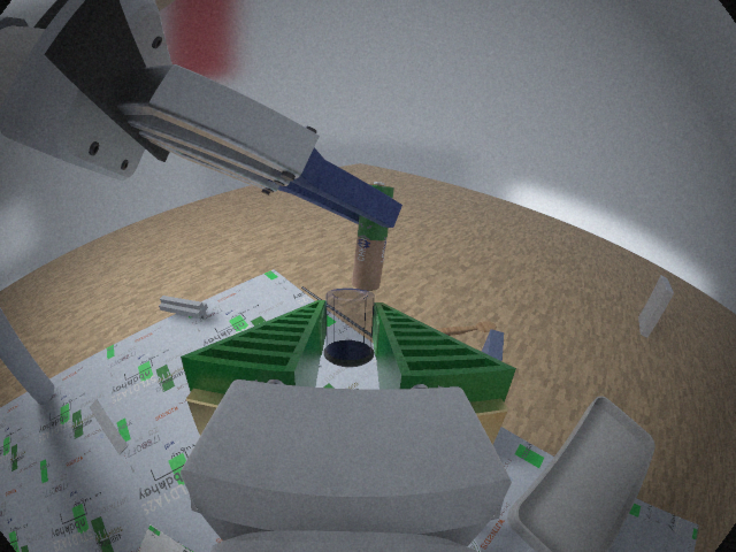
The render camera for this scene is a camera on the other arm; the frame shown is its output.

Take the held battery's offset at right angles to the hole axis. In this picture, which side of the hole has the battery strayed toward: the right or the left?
It has strayed toward the right.
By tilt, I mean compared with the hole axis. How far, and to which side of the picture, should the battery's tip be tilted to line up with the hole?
5° to the right
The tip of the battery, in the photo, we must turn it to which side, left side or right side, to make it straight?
right
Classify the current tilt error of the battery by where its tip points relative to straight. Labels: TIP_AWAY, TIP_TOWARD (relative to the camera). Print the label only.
TIP_AWAY
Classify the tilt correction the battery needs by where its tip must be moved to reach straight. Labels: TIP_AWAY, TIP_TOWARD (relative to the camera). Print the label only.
TIP_TOWARD
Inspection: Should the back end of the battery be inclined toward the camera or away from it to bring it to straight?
The back end should be inclined 9° away from the camera.
